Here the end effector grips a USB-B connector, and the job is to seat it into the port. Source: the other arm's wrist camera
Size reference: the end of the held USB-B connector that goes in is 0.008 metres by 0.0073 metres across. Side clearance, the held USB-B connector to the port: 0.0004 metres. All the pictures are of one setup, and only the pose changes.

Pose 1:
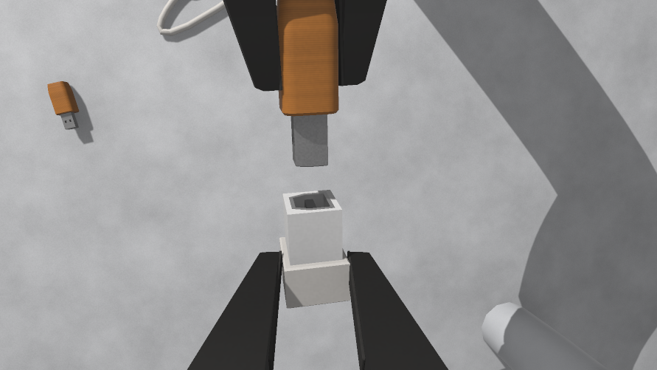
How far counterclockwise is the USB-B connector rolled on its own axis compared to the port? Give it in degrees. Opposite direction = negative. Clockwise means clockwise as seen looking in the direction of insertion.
0
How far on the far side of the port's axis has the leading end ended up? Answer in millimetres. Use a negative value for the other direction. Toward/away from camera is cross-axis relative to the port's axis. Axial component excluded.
0
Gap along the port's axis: 10 mm

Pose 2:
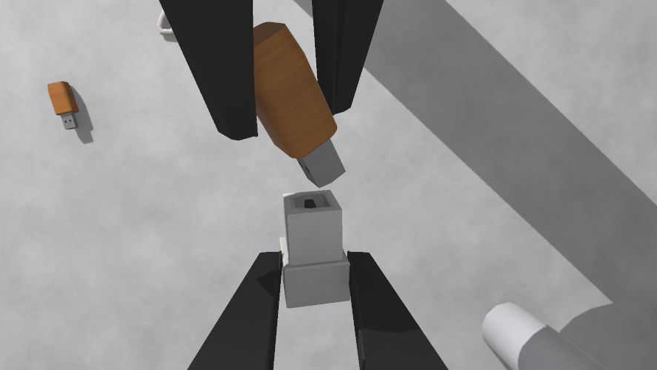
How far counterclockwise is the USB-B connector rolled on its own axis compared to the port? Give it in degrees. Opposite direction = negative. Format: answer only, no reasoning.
+18
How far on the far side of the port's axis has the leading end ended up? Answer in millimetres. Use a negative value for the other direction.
+1
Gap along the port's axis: 6 mm

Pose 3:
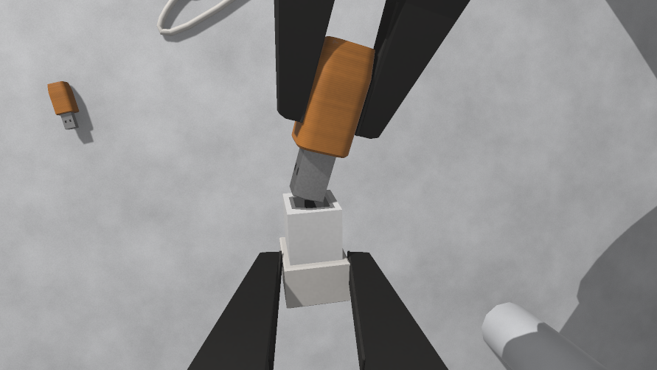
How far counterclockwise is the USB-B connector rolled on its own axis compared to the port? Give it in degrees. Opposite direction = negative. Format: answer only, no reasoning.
+2
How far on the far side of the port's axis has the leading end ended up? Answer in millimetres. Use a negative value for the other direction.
0
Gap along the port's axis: 2 mm

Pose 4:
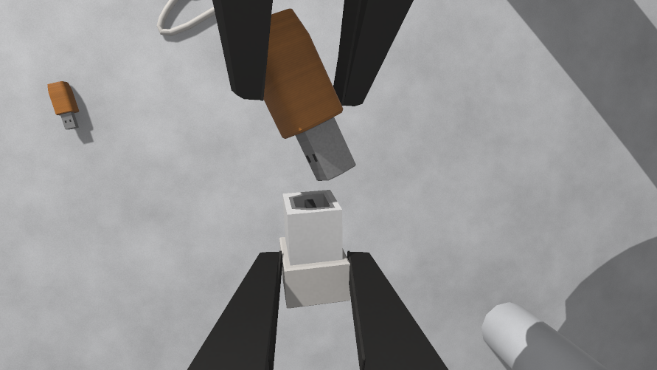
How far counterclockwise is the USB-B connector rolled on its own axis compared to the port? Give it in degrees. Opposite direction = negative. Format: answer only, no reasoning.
+20
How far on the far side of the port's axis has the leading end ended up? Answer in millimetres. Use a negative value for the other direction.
-3
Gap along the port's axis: 8 mm

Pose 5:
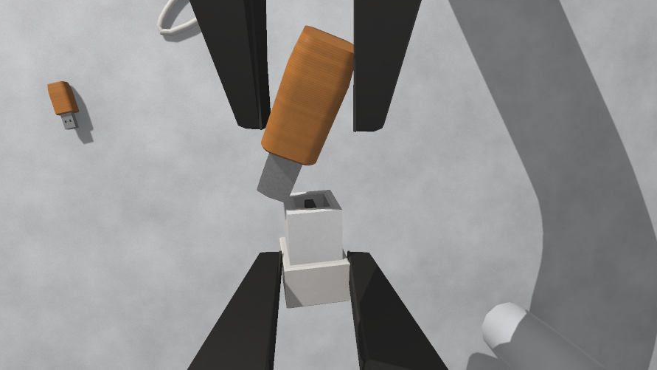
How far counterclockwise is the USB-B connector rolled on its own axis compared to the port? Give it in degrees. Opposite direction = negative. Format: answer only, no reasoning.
-9
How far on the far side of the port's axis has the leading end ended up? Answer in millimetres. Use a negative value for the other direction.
-2
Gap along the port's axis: 4 mm

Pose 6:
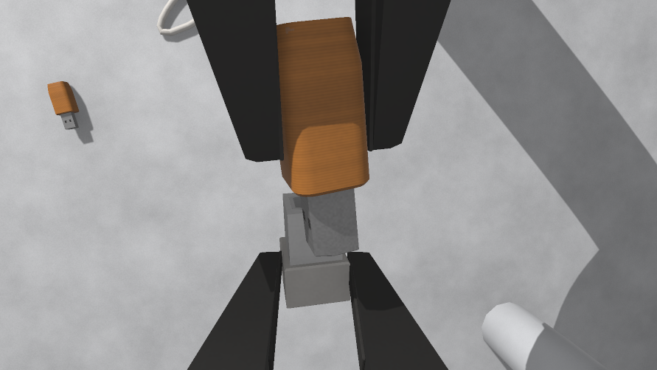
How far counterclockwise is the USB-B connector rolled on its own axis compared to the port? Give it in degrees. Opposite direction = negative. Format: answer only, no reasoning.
+7
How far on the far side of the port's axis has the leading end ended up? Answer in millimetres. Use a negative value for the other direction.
-25
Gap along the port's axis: 2 mm

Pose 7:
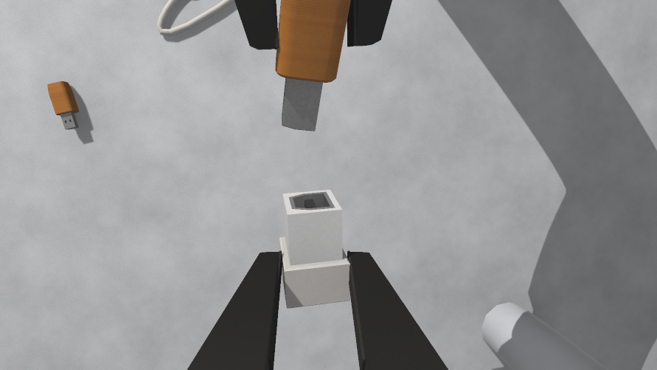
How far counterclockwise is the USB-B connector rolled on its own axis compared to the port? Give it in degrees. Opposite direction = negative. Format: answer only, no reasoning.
-4
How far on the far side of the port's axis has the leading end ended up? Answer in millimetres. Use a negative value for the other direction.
0
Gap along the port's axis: 19 mm

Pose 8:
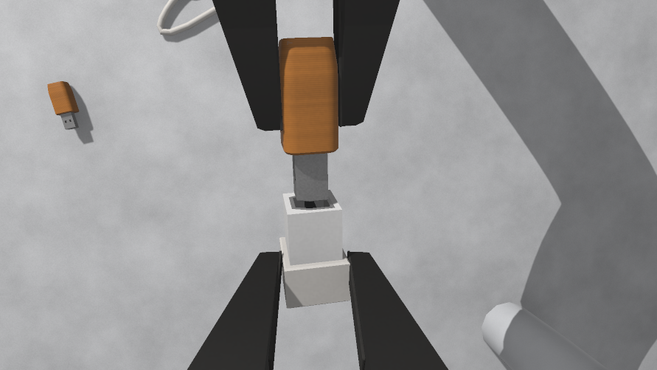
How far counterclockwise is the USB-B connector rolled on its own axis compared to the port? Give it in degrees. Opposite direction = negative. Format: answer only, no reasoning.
0
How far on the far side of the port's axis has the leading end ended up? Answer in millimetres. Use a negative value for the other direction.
0
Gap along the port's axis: 1 mm
